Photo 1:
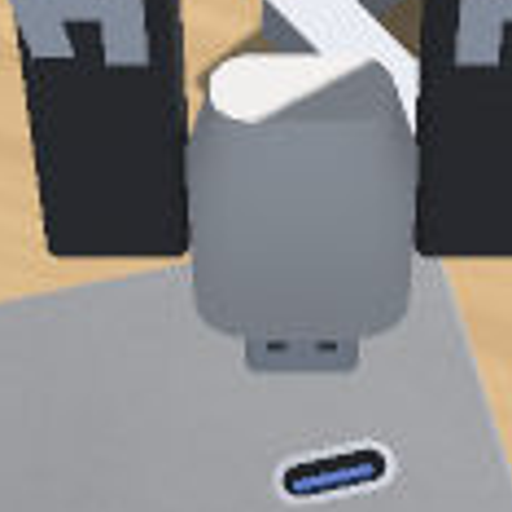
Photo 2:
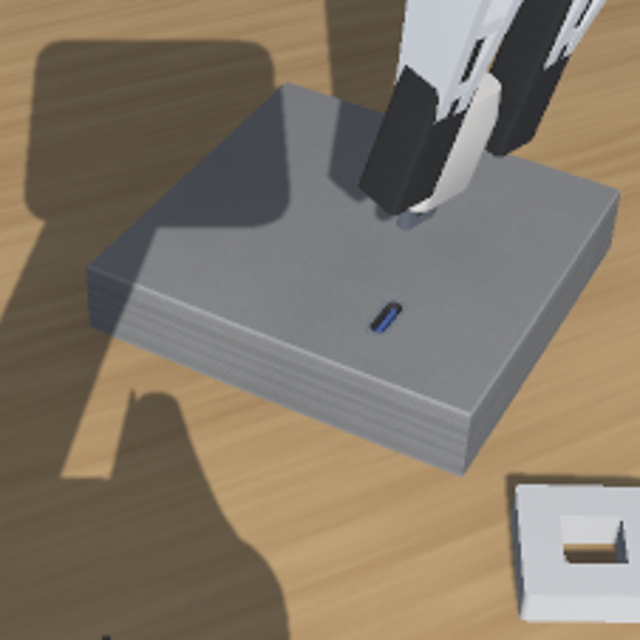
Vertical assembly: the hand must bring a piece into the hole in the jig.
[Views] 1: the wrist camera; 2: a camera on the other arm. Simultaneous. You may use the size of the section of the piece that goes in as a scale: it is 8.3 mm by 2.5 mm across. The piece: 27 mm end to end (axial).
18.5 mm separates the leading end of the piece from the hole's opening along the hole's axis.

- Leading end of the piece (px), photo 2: (415, 219)

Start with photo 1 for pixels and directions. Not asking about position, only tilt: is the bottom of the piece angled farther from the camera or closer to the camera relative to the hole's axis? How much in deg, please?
Closer, 12.6°
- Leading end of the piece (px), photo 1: (301, 362)
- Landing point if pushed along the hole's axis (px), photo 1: (287, 461)
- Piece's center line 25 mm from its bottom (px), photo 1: (301, 115)
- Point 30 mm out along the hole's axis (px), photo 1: (369, 304)

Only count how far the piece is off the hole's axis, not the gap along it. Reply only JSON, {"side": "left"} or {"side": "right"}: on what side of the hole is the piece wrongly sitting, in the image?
{"side": "left"}
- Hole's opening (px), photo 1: (334, 473)

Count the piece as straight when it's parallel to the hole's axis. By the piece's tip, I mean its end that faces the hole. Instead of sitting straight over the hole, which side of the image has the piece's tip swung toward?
Right
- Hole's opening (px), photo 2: (386, 317)

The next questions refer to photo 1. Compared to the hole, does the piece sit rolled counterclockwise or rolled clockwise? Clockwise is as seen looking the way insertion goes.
Clockwise

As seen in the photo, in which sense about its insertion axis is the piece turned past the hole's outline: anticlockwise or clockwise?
clockwise
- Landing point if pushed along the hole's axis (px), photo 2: (406, 309)
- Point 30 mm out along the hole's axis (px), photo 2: (399, 166)
